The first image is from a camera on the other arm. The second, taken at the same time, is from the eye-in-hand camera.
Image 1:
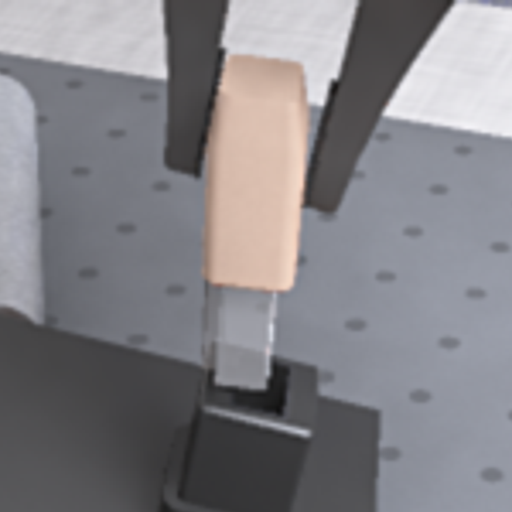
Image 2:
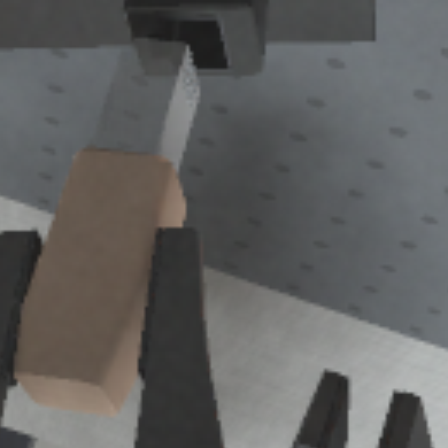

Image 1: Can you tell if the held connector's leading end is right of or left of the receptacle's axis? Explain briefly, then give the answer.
Tip at x=244, y=363, receptacle at x=261, y=385
Gap along the axis ≈ 2.6 mm
Pushed straight in, it lands at x=240, y=380
Its miss has a component of 22.5 px left
Scale that way ≈ 7.47 px/mm
Offset = 22.5 / 7.47 = 3.0 mm
So: left
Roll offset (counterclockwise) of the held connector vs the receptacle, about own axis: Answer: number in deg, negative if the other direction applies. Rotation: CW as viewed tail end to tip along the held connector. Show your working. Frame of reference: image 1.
Across its tip, its midline runs from x=211, y=360 to x=276, y=367
Matched to the receptacle, that would run from x=211, y=360 to x=276, y=367
So it's rolled about 0°
So: 0
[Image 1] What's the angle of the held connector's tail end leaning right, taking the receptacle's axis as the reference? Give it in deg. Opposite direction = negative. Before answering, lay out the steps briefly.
Tip at x=244, y=363
30 mm back along its center line: x=258, y=149
If it were straight, that would be at x=296, y=157
The difference has a component of 38.8 px left
At about 8.37 px/mm, that's 38.8 / 8.37 = 4.6 mm
Its tail end leans asin(4.6 / 30) = 9° that way, so its tip points right
So: -9
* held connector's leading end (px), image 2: x=169, y=63
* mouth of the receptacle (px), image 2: x=195, y=44
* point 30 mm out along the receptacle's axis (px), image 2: x=167, y=285
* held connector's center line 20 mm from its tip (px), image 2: x=121, y=218
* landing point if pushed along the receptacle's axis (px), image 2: x=171, y=45
